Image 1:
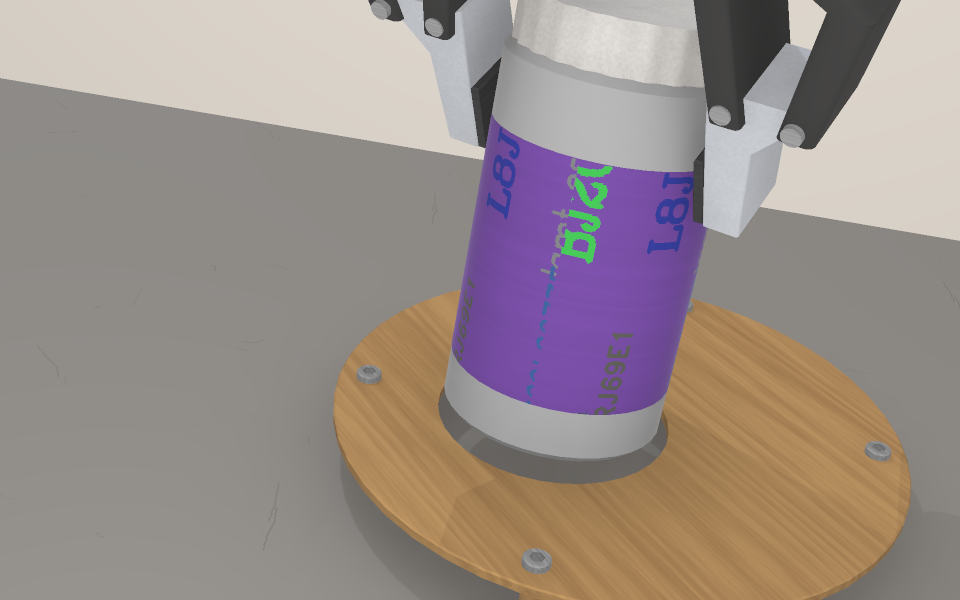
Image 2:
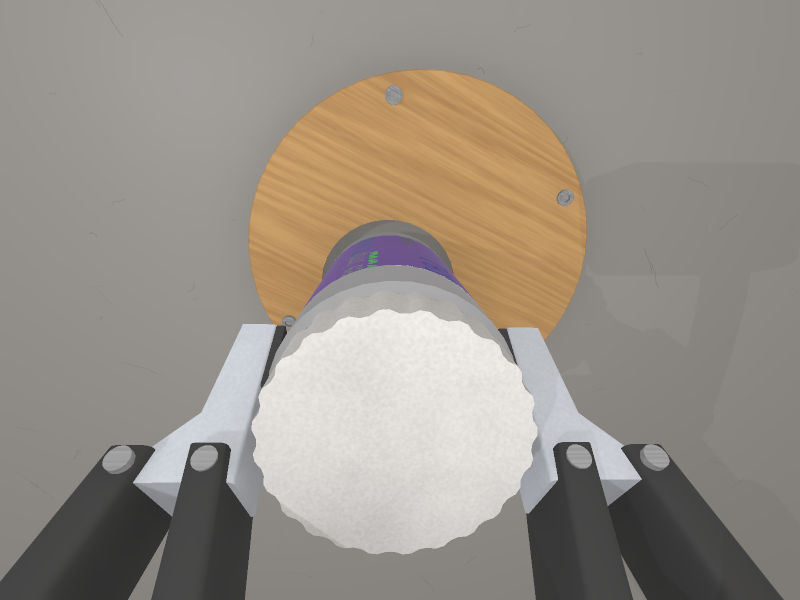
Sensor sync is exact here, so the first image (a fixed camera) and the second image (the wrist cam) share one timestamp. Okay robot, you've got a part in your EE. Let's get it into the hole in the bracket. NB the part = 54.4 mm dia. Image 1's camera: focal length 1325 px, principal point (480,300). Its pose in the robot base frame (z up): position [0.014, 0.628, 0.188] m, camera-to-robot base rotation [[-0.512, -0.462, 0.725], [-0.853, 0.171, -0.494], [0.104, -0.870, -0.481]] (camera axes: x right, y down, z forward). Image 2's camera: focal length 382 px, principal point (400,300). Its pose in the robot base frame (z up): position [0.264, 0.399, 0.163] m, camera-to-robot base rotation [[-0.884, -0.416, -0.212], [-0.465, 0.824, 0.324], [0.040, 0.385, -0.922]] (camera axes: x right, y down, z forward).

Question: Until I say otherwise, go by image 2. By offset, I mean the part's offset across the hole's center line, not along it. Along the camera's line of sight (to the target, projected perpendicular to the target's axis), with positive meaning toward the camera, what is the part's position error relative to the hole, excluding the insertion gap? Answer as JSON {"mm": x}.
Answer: {"mm": -2.6}
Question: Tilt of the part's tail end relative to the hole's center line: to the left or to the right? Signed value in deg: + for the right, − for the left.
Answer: 0
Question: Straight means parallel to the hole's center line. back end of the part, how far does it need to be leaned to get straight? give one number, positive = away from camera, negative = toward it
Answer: +6°
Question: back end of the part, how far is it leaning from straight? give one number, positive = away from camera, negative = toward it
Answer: -6°
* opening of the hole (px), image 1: (553,413)
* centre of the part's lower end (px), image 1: (550,408)
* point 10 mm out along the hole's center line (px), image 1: (558,380)
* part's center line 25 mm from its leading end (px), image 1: (569,318)
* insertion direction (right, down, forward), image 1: [-0.10, 0.87, 0.48]
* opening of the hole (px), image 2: (388,286)
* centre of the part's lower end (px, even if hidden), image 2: (388,293)
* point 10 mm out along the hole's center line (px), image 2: (388,294)
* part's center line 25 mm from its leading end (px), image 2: (389,311)
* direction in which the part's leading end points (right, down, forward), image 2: [-0.04, -0.28, 0.96]
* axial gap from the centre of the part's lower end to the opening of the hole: 2.9 mm
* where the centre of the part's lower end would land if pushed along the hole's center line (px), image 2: (388,291)
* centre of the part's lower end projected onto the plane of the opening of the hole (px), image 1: (548,417)
